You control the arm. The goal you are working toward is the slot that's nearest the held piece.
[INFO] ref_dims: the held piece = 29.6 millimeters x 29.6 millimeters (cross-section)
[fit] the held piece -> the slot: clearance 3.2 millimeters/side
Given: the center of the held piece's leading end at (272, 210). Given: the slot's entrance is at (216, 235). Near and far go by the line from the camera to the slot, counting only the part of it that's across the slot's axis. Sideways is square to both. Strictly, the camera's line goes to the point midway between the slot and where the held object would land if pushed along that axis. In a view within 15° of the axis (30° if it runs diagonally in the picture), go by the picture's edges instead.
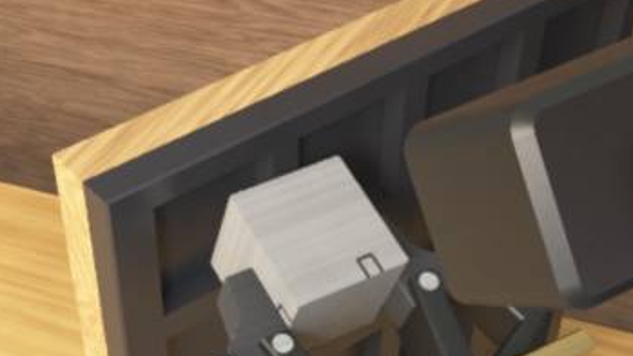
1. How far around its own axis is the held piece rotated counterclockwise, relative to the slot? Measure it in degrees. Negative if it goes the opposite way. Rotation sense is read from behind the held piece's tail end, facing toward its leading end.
0
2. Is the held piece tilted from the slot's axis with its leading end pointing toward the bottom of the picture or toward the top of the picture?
up
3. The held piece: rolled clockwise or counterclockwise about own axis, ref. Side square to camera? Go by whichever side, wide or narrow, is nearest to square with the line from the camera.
clockwise
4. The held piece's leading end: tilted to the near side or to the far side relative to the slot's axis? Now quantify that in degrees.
13° to the near side
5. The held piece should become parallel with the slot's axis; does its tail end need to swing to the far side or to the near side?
near side
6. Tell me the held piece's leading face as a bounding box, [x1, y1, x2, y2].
[210, 154, 338, 262]
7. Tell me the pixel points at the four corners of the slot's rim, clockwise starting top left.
(153, 208), (272, 150), (272, 259), (163, 316)
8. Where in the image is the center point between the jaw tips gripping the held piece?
(301, 258)
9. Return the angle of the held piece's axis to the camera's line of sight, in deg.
66
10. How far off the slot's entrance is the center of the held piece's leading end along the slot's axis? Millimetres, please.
12 mm
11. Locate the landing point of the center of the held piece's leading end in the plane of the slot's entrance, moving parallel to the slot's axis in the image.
(241, 185)
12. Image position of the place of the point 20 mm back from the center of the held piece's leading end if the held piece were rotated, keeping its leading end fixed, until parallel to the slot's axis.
(325, 252)
